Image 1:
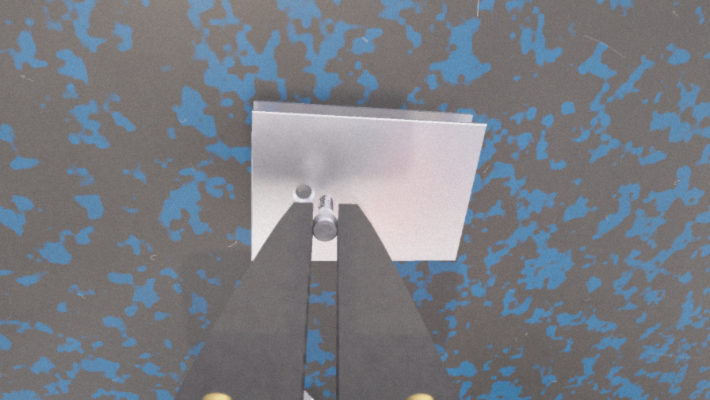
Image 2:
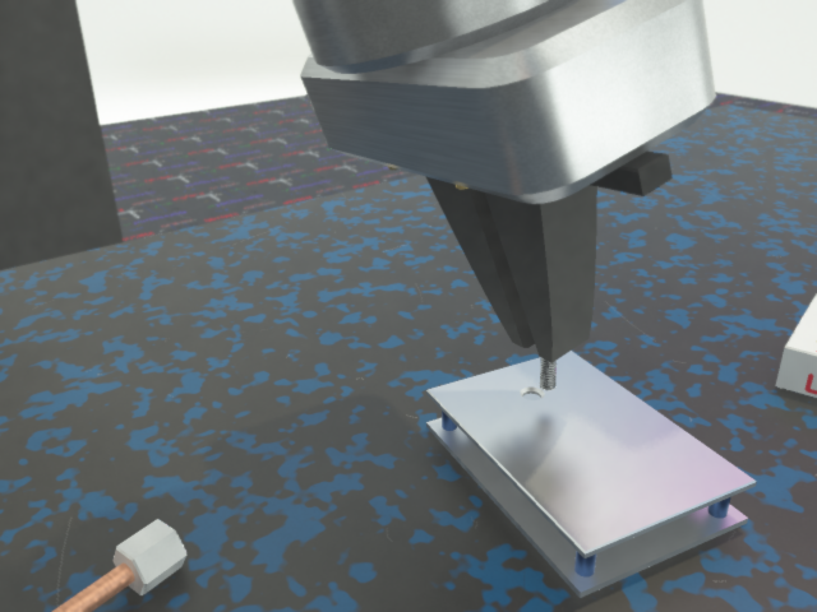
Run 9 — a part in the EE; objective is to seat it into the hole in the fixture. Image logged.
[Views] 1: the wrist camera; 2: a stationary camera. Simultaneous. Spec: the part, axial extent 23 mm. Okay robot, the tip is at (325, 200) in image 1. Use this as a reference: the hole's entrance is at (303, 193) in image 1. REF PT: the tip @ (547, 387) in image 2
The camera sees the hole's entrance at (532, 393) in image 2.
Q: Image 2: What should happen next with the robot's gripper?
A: Tilt the part's back end 7° towards the camera, pivoting on its tip. Move the part 4.5 mm left and 5.5 mm away from the camera. Then push it straight in.
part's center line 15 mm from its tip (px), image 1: (325, 219)
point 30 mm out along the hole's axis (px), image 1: (309, 237)
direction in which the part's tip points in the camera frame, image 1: [-0.04, -0.38, 0.92]
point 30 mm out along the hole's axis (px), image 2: (537, 308)
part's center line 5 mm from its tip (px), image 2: (548, 372)
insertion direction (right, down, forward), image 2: [0.02, 0.90, 0.44]
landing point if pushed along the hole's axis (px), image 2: (546, 404)
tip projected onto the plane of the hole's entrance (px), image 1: (324, 193)
